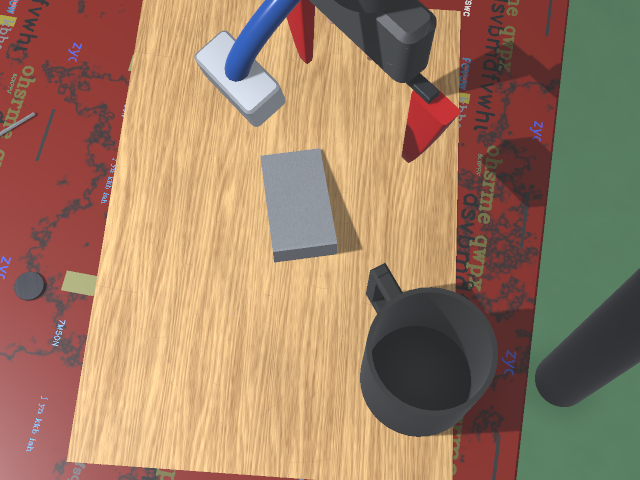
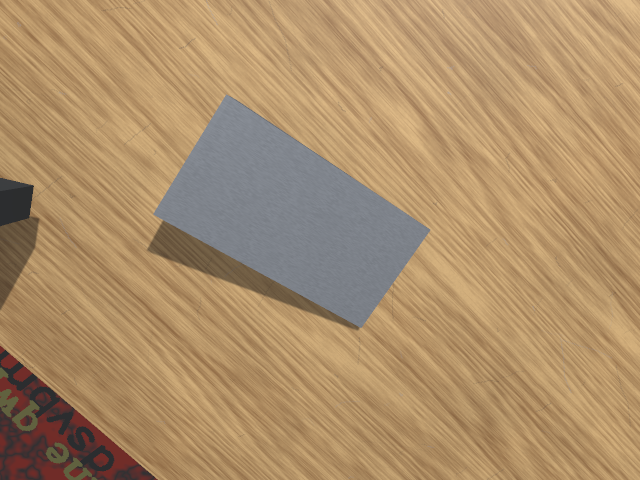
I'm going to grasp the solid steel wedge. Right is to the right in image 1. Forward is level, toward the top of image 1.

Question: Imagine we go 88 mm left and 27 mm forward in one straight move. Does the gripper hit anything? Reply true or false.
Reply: false
